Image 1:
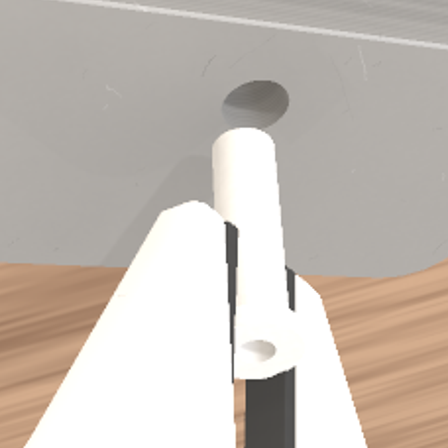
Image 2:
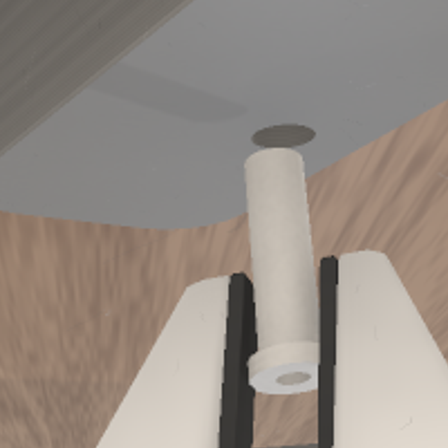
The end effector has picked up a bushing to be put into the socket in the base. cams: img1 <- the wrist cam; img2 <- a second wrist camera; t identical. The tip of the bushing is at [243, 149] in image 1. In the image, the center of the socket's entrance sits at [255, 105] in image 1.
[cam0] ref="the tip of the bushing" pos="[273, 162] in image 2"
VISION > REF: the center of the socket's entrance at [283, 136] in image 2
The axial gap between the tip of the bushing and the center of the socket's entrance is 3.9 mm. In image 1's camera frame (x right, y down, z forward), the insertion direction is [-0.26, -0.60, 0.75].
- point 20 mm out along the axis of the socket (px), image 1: [301, 256]
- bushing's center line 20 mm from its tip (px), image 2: [289, 340]
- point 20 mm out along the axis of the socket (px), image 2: [296, 316]
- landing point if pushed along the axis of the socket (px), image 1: [235, 122]
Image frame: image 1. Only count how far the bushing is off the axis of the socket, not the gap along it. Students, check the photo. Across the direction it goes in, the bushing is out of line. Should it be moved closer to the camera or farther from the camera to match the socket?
Closer
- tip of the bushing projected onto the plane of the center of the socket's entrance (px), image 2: [271, 129]
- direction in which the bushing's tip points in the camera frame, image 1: [-0.11, -0.63, 0.77]
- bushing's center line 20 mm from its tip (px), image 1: [254, 315]
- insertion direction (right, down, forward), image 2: [-0.11, -0.88, 0.46]
